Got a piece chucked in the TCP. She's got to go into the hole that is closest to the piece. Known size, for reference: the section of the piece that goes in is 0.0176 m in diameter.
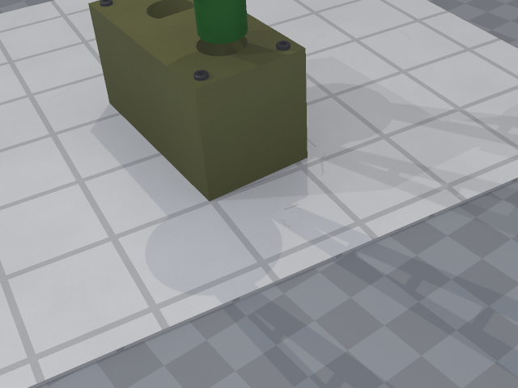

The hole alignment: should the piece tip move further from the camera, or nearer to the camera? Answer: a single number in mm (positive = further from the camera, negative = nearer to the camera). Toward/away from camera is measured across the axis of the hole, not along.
0.6
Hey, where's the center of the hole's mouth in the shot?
(221, 43)
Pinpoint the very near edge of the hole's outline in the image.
(223, 56)
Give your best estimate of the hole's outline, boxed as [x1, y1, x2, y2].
[196, 32, 247, 56]
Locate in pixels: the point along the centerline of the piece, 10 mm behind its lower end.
(220, 5)
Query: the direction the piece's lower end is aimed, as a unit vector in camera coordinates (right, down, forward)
[0.06, 0.78, 0.62]
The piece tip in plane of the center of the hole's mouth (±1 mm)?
No
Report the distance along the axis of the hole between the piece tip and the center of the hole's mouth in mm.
4.6 mm
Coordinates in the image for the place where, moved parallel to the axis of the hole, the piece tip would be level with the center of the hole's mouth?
(223, 44)
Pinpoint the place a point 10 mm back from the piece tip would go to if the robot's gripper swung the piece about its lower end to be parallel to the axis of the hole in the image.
(220, 5)
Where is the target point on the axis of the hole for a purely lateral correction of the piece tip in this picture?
(220, 31)
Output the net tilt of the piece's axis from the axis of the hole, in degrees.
0°
